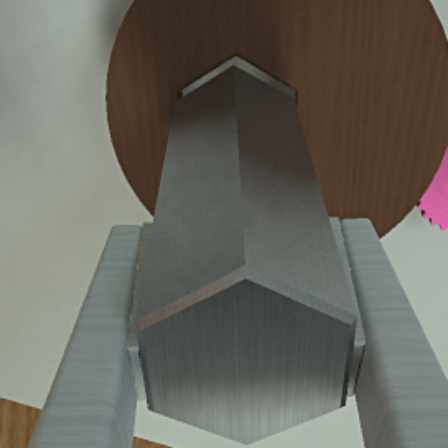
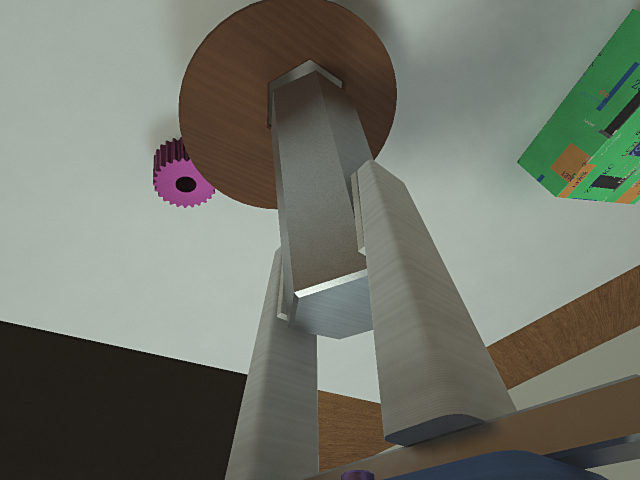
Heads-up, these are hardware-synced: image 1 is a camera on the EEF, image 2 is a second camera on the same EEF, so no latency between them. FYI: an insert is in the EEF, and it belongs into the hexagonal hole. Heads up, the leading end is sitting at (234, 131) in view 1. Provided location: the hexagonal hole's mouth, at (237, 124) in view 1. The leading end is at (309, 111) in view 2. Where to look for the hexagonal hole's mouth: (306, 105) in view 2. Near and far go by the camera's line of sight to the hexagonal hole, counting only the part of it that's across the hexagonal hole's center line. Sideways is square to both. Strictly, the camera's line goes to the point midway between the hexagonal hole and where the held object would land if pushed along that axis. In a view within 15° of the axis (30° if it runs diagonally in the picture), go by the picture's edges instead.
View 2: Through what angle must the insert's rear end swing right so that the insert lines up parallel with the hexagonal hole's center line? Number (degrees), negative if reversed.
9
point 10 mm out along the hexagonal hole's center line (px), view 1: (232, 135)
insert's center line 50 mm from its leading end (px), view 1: (238, 214)
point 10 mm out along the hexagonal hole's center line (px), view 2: (312, 116)
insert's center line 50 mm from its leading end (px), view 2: (325, 187)
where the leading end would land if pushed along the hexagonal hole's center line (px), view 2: (306, 105)
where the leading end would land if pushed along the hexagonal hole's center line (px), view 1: (237, 125)
